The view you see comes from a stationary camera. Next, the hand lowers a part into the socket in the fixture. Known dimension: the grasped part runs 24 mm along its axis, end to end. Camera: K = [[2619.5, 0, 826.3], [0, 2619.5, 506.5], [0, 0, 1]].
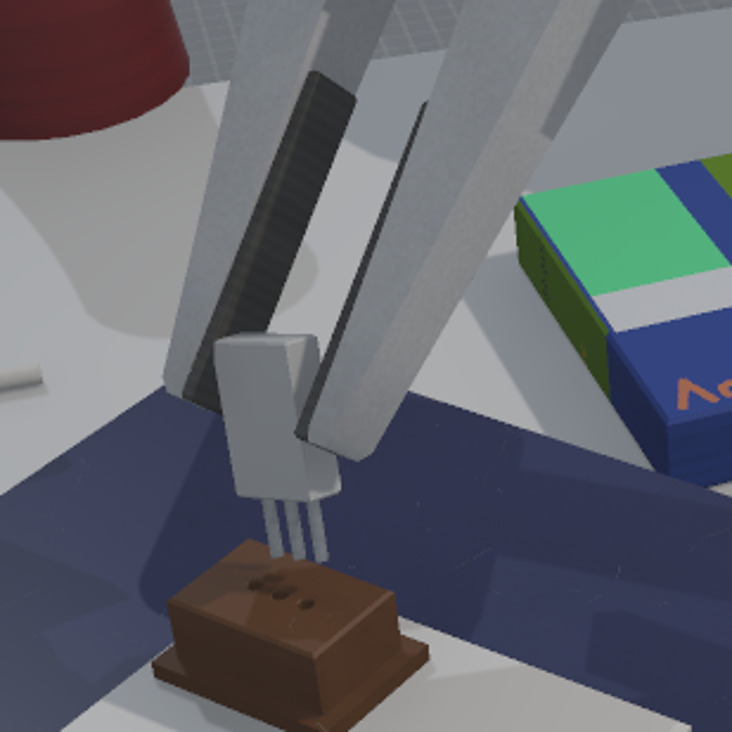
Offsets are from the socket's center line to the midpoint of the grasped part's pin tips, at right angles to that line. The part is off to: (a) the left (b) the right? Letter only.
b

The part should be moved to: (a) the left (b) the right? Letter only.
a

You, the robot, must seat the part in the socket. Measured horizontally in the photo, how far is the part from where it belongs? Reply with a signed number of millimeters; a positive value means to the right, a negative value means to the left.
+2.7 mm

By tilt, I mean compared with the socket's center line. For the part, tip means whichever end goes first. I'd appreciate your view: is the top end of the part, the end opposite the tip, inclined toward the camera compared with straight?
No

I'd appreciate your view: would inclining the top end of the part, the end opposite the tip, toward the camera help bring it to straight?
Yes

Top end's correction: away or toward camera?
toward

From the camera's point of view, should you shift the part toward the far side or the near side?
The near side

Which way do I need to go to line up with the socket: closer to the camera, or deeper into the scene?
Closer to the camera.
